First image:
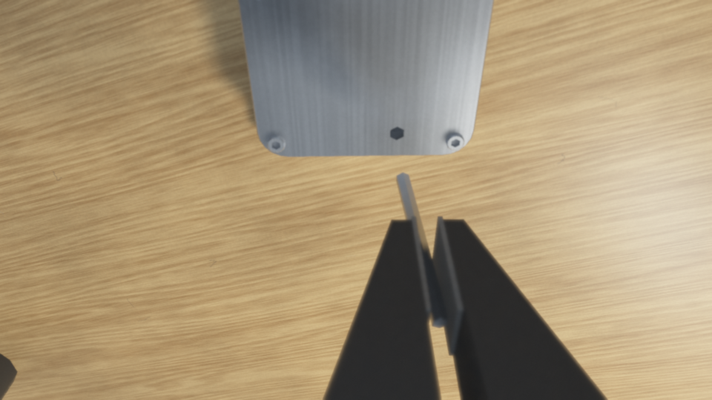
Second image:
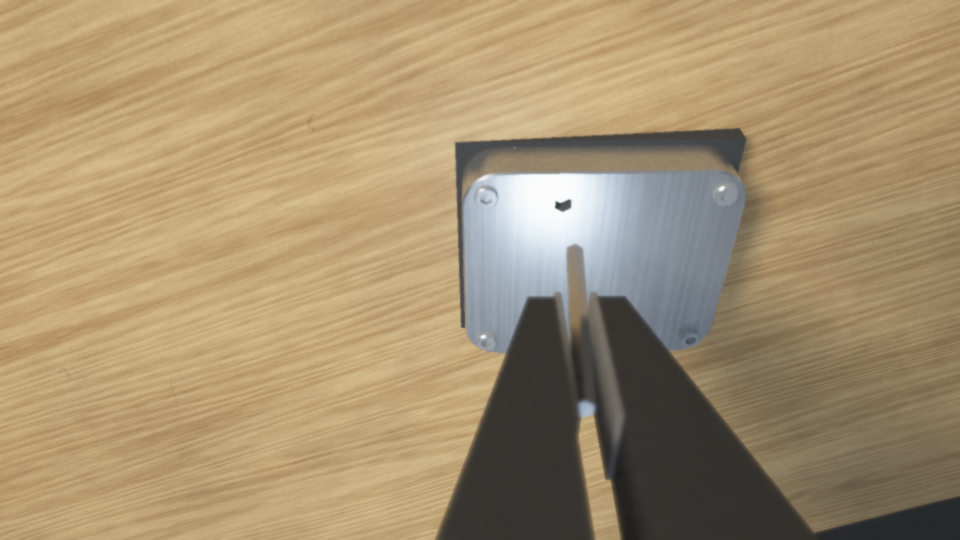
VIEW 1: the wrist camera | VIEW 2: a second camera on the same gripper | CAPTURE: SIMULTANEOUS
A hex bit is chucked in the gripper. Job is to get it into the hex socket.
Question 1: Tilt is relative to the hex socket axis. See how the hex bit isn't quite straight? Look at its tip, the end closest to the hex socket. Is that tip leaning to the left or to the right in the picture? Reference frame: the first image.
Left
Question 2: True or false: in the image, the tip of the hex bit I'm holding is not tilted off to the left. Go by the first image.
False
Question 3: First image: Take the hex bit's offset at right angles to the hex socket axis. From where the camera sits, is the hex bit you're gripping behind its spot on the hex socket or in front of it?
Behind
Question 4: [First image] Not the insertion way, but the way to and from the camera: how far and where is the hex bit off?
2 mm too far from the camera
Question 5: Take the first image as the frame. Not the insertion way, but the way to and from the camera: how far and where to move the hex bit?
2 mm closer to the camera
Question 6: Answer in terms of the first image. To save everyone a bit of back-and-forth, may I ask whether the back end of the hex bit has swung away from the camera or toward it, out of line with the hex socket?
Away
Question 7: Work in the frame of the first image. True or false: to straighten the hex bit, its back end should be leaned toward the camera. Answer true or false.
true
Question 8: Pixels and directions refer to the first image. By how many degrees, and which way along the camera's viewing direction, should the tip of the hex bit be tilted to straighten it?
7° away from the camera
